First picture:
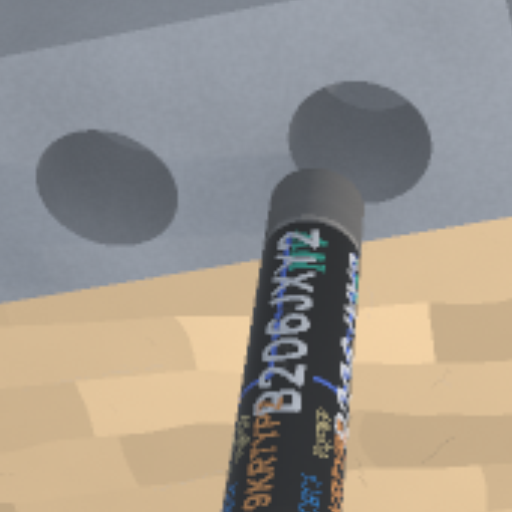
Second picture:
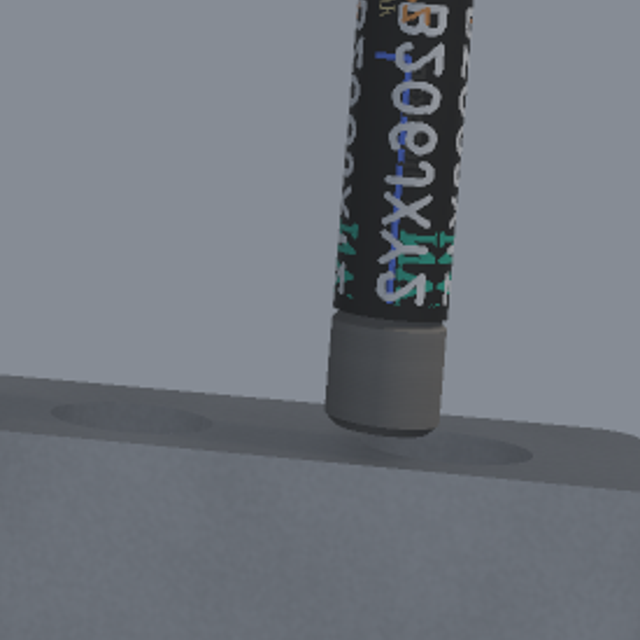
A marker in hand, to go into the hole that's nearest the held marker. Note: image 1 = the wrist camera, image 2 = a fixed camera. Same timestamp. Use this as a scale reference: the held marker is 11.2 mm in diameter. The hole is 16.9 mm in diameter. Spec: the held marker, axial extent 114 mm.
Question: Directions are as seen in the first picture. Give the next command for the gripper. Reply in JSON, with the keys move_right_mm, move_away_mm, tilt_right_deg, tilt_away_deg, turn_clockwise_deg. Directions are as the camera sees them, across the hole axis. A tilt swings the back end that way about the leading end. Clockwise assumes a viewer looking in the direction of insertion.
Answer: {"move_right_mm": 3.9, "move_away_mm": -7.6, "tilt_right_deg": -2, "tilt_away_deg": 0, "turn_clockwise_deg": 0}
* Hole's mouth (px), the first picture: [360, 144]
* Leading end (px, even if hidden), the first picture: [317, 202]
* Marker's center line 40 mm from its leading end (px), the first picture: [290, 437]
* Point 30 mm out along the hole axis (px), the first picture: [337, 306]
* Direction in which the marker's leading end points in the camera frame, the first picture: [-0.03, -0.70, 0.72]
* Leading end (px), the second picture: [380, 427]
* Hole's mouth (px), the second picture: [446, 446]
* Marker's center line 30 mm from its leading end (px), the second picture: [405, 124]
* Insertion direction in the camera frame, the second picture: [-0.05, 1.00, -0.02]
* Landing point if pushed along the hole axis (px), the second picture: [379, 450]
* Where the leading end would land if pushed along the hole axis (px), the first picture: [319, 191]
